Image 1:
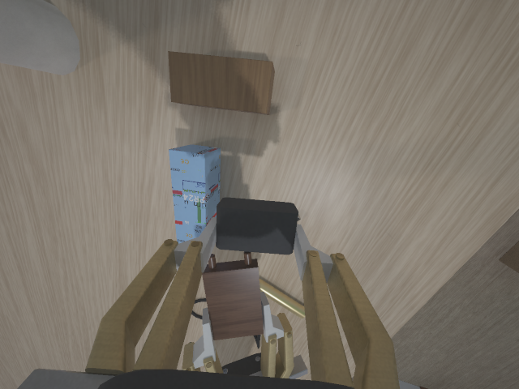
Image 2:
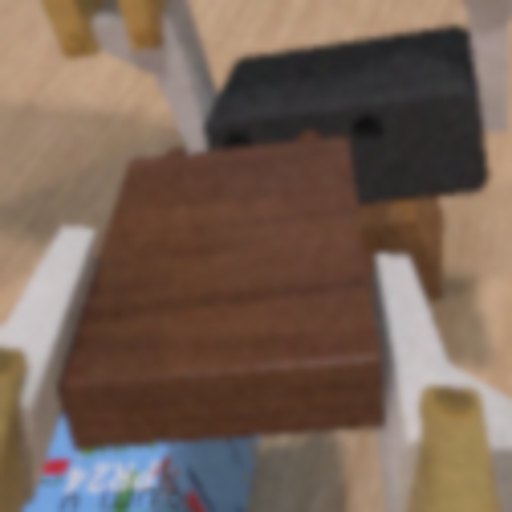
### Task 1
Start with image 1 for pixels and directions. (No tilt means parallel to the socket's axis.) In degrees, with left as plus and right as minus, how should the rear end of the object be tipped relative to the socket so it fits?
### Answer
+9°

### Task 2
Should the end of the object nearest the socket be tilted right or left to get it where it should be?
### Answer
right

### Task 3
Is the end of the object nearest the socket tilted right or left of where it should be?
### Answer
left

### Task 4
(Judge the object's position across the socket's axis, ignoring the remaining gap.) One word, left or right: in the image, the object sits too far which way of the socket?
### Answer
left
